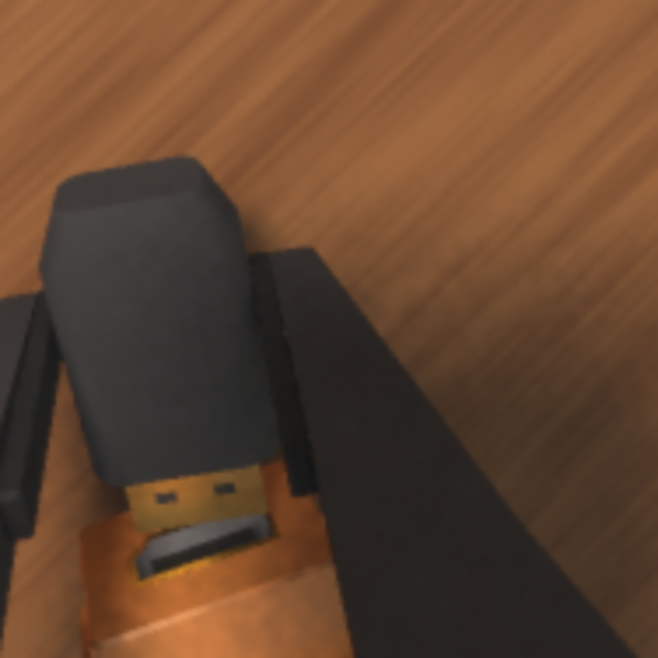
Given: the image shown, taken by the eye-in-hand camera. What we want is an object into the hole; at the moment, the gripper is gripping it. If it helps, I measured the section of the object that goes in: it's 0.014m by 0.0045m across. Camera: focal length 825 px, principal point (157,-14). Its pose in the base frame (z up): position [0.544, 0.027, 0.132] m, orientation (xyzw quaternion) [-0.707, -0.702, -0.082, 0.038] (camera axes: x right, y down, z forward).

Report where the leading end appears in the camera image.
(201,506)
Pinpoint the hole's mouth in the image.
(201,541)
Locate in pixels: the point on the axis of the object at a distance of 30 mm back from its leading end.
(146,268)
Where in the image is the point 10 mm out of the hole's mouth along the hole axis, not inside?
(180,453)
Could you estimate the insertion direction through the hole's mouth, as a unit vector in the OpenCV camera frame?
[0.22, 0.97, 0.10]
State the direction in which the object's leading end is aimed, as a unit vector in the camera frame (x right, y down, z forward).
[0.19, 0.94, 0.26]
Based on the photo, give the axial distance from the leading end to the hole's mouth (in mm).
1.8 mm
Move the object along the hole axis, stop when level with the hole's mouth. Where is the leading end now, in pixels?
(205,522)
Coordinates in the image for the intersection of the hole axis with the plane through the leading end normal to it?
(197,525)
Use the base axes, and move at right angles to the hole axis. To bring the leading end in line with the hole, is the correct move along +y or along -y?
-y
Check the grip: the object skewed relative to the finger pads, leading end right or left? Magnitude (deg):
0°
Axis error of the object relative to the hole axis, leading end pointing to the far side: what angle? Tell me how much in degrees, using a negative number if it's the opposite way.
10
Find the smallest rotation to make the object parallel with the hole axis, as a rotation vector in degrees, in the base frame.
[2, -9, 0]
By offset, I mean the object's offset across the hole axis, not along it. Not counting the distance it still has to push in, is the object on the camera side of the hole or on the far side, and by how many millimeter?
On the far side, 2.4 mm.
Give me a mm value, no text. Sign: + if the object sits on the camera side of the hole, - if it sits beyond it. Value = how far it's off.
-2.4
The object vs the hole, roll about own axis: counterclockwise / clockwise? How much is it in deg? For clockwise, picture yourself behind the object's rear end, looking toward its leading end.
clockwise, 12°
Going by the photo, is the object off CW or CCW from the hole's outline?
It's off 12° CW.
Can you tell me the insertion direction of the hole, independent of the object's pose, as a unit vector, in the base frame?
[0.98, 0.22, 0.00]
